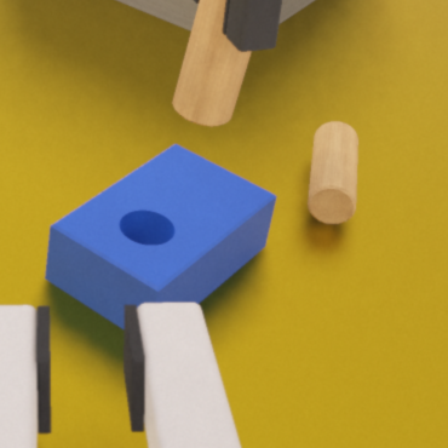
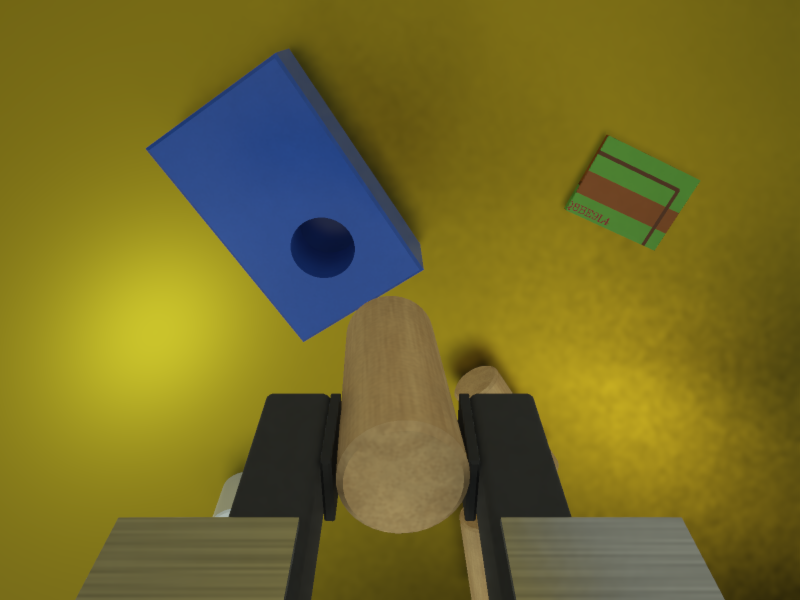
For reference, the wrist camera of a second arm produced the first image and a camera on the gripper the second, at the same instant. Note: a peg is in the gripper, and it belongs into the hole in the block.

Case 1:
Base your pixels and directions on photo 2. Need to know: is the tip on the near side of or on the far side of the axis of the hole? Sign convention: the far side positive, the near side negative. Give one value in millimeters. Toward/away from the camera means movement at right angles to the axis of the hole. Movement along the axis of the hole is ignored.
-5
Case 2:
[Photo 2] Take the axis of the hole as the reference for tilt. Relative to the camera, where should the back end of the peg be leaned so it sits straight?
Away from the camera
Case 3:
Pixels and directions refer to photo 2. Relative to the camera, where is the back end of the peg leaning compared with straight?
Toward the camera
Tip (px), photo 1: (201, 110)
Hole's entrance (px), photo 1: (147, 227)
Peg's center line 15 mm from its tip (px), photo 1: (214, 63)
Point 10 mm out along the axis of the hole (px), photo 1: (151, 201)
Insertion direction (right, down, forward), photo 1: [-0.08, 0.86, 0.50]
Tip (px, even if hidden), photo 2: (389, 334)
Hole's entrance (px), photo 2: (322, 248)
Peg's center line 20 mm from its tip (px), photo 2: (394, 384)
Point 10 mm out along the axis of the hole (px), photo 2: (319, 261)
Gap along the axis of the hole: 54 mm
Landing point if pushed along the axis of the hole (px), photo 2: (389, 240)
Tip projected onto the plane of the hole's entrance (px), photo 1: (174, 264)
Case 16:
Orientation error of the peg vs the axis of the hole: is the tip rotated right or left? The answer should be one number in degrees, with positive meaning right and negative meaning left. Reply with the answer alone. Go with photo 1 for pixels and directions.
-5
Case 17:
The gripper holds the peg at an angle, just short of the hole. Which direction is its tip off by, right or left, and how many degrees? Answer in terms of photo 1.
Left, 5 degrees
